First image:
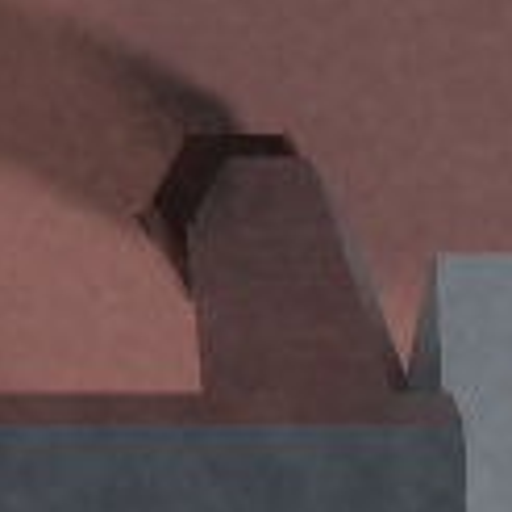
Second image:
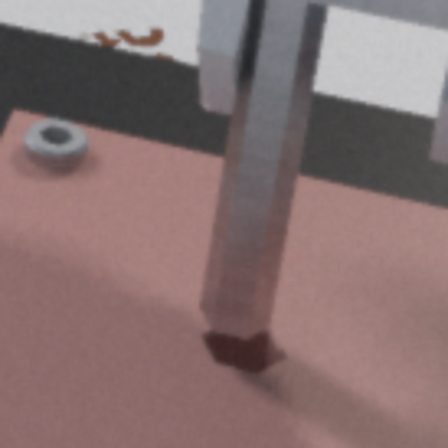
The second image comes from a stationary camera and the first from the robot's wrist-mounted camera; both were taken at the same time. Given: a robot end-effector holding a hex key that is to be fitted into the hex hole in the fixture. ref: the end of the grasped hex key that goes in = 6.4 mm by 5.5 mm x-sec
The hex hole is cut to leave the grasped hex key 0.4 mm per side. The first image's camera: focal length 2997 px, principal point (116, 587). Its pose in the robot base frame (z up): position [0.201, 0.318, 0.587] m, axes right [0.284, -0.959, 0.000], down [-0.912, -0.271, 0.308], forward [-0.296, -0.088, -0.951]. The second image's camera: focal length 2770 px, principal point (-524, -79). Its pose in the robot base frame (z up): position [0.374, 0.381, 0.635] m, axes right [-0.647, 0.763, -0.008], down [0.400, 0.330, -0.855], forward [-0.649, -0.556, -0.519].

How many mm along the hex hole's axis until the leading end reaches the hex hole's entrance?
2.7 mm

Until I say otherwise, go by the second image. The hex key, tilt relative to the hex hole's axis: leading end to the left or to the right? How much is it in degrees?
left, 0.2°

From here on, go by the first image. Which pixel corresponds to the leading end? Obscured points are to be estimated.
(269, 227)

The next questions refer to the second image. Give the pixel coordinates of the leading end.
(233, 320)

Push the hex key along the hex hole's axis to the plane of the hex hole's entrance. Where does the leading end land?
(229, 343)

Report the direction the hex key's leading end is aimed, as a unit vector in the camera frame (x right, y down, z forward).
[0.00, 0.85, 0.52]

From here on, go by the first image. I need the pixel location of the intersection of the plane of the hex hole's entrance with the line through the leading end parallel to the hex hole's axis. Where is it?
(265, 214)

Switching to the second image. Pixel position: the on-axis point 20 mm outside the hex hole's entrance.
(274, 168)

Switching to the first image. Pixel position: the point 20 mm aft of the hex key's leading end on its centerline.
(296, 349)

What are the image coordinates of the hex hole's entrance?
(234, 215)

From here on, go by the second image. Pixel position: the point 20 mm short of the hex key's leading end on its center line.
(265, 141)

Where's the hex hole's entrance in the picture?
(243, 346)

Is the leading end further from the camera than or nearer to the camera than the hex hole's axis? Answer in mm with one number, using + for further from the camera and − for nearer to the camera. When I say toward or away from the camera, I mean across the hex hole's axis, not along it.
0.1
